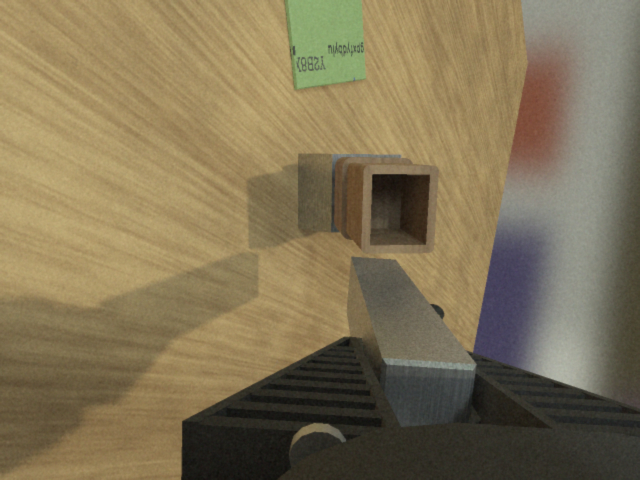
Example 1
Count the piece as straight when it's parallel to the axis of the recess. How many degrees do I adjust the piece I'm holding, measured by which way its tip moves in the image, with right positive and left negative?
-5°

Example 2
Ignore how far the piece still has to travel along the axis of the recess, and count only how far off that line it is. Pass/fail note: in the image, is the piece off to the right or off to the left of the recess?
Off to the left

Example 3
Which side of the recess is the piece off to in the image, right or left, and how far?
Left, 9 mm

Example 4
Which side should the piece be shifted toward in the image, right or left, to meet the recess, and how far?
Right, 9 mm

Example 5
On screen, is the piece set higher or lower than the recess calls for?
lower

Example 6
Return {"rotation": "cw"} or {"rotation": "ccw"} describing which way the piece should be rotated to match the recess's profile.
{"rotation": "ccw"}

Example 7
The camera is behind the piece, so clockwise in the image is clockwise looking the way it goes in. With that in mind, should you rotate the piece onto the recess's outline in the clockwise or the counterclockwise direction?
Rotate it in the counterclockwise direction.

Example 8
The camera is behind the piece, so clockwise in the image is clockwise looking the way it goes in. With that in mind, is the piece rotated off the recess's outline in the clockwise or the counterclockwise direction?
It's rotated off in the clockwise direction.

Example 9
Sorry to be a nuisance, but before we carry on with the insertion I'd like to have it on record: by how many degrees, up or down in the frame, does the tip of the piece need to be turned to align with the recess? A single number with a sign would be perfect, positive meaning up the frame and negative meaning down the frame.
+2°

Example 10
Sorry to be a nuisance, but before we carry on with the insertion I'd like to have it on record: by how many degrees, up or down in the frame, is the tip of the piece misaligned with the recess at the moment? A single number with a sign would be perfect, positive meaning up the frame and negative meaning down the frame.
-2°

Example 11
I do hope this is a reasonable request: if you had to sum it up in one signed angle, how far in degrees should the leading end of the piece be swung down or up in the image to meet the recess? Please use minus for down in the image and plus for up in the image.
+2°
